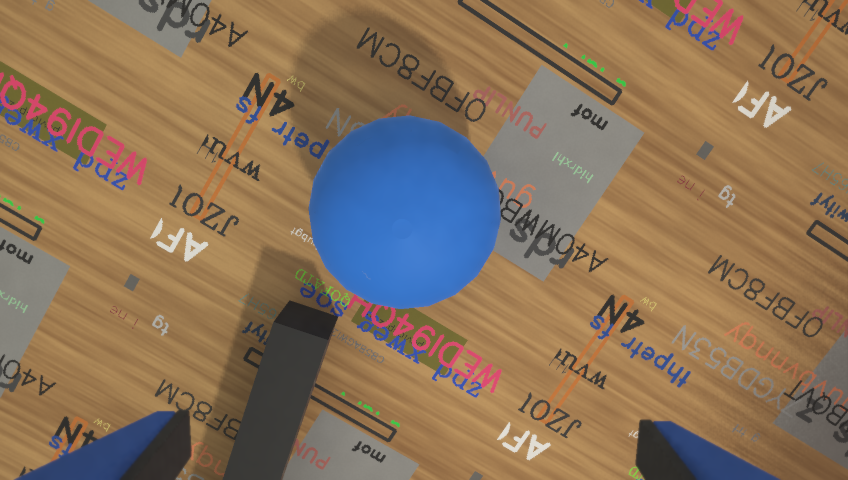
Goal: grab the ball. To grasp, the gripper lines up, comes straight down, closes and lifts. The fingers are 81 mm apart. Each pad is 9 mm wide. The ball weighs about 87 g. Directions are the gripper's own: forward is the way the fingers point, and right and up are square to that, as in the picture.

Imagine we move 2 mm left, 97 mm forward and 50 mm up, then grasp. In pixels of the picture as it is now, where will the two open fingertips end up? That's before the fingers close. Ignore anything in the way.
(289, 140) and (541, 146)

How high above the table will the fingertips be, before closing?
42 mm

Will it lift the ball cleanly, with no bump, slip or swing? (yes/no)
no
